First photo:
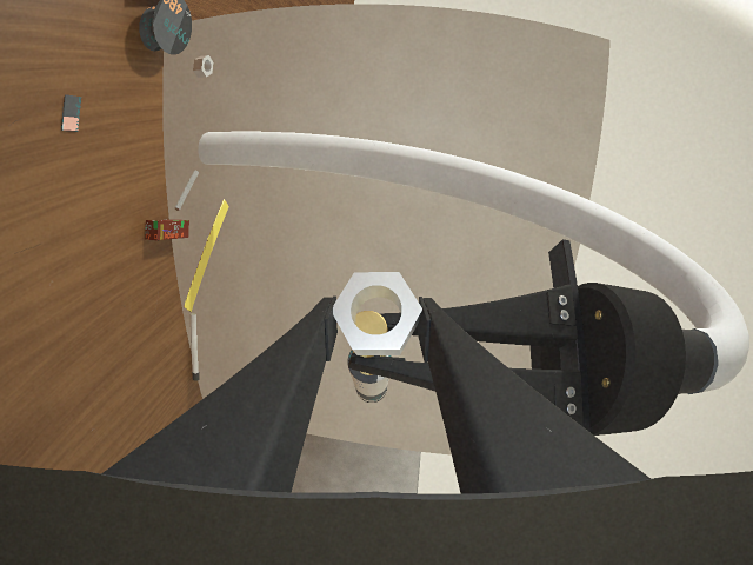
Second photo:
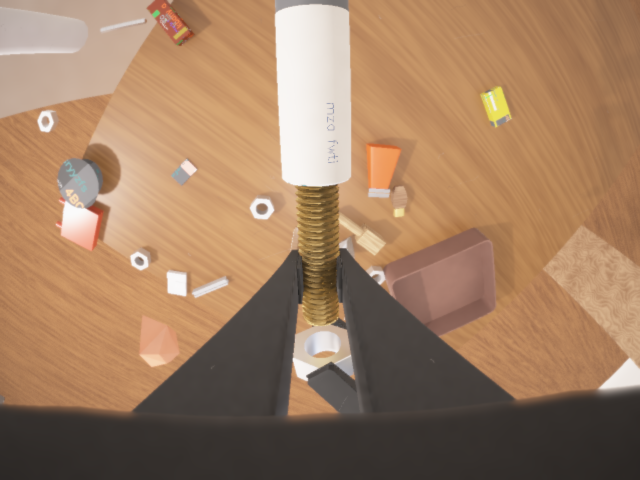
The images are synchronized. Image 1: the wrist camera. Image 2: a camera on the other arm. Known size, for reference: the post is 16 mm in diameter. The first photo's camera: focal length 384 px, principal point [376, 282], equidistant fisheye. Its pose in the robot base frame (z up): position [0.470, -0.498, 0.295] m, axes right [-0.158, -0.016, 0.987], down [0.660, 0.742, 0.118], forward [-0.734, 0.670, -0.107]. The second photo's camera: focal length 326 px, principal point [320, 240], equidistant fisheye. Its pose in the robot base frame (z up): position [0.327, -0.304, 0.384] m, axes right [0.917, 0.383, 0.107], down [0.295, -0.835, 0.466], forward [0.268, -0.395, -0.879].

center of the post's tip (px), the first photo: [367, 328]
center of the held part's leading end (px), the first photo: [378, 319]
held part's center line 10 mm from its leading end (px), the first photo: [376, 312]
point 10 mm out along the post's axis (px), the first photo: [366, 320]
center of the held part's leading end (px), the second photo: [322, 344]
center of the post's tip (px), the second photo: [321, 315]
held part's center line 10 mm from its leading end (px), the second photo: [325, 358]
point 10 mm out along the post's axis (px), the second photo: [321, 332]
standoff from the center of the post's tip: 0.013 m
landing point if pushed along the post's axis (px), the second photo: [321, 321]
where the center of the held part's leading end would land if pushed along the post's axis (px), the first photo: [378, 330]
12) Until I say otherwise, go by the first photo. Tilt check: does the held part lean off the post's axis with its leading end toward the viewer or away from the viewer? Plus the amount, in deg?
away, 4.8 degrees
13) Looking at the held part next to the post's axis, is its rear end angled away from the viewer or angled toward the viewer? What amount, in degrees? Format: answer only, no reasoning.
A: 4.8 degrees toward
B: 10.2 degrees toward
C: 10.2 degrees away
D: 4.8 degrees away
A
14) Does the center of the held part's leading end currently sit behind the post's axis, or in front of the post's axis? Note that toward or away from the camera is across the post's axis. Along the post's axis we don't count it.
in front
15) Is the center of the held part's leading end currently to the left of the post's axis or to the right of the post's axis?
right
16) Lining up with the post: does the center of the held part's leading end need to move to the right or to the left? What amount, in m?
left, 0.004 m
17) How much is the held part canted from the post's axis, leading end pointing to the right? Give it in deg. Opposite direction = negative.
3.9
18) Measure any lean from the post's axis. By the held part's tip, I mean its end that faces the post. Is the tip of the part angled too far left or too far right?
Too far right
